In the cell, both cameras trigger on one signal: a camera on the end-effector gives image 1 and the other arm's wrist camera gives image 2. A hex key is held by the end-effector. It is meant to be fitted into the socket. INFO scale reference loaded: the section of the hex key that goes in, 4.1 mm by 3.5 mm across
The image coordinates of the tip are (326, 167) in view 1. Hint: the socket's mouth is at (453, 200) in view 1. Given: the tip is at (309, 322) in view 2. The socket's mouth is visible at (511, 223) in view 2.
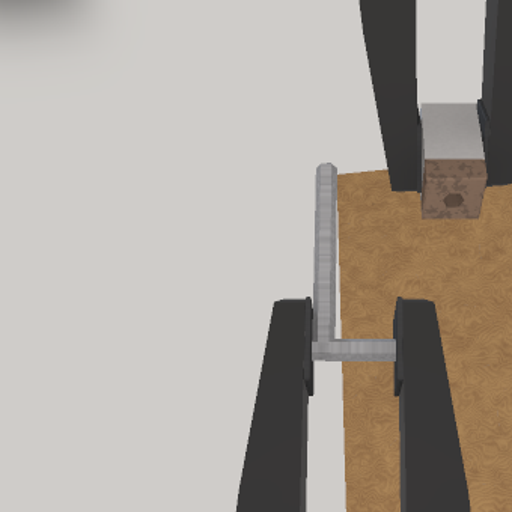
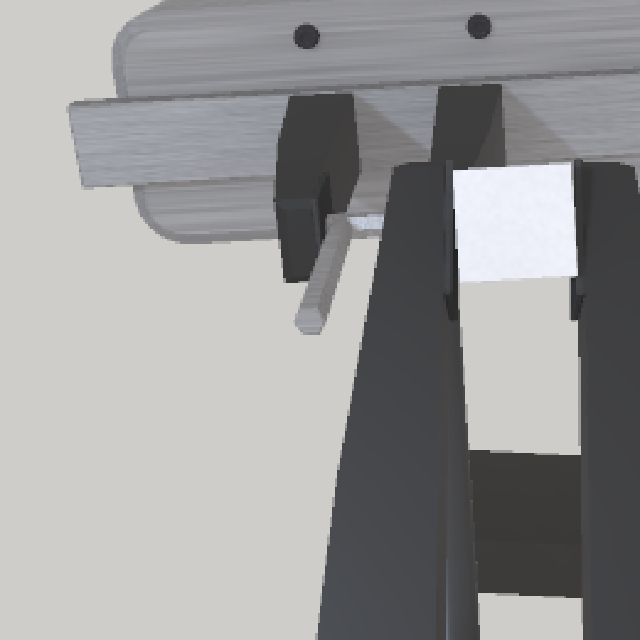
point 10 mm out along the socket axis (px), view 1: (457, 236)
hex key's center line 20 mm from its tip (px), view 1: (325, 264)
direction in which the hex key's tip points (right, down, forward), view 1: [0.01, -0.96, 0.26]
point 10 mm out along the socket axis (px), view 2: (510, 223)
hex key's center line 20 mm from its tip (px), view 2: (329, 264)
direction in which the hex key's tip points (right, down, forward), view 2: [0.03, 0.34, -0.94]
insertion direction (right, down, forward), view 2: [0.02, 0.02, -1.00]
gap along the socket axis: 2.3 mm
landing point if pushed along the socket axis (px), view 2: (306, 324)
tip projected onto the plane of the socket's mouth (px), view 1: (327, 159)

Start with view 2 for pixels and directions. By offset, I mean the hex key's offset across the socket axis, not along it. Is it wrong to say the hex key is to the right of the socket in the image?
Yes

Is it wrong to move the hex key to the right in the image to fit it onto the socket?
No

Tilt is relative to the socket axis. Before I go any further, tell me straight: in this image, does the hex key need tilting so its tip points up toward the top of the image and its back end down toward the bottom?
Yes

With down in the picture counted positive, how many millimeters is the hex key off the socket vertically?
12.2 mm
